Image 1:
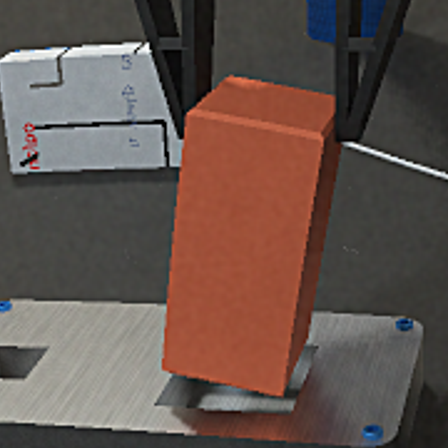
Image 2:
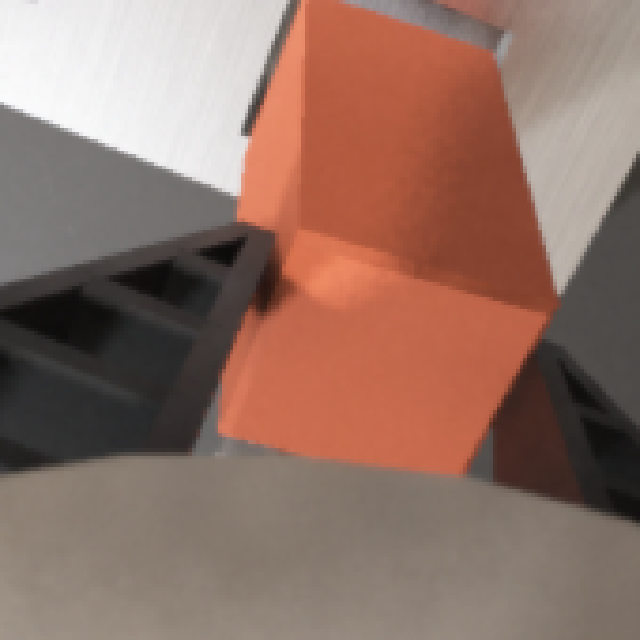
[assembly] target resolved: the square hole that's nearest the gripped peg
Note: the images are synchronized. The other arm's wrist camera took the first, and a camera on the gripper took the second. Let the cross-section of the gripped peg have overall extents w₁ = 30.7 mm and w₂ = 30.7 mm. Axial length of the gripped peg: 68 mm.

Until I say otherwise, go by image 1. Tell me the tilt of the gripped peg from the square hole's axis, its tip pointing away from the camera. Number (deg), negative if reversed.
3
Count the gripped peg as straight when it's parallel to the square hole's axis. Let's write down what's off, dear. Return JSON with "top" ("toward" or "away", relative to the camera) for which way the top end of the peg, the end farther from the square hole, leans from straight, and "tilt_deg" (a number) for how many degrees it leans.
{"top": "toward", "tilt_deg": 3}
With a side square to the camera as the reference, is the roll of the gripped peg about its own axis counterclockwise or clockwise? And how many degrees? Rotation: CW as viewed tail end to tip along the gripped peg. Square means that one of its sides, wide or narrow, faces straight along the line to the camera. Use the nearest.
Clockwise, 11°
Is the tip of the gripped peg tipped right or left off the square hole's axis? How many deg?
Left, 10°
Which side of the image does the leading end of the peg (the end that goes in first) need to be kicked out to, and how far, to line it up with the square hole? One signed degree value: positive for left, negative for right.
-10°
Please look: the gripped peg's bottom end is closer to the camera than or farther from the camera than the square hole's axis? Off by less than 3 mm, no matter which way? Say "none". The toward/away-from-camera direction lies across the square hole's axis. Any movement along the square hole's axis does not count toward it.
none
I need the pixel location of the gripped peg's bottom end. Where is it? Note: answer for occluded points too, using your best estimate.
(236,356)
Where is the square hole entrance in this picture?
(239,374)
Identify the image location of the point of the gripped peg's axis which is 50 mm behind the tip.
(261,175)
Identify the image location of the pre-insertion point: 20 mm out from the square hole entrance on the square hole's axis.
(233,304)
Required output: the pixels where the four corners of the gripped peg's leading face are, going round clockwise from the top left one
(200,319), (302,342), (277,397), (167,372)
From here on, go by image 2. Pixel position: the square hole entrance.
(371,85)
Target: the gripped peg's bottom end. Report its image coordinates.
(365,101)
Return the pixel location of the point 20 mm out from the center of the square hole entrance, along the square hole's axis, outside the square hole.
(353,137)
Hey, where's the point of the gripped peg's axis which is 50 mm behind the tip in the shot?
(377,285)
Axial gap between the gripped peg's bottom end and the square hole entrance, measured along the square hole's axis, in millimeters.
5.5 mm
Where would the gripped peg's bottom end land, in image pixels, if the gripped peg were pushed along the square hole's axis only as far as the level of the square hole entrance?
(370,87)
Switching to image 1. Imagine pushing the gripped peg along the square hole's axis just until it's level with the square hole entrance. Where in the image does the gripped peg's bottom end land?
(238,375)
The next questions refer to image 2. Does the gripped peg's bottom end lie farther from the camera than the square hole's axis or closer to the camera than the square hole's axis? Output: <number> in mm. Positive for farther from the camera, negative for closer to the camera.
0.5
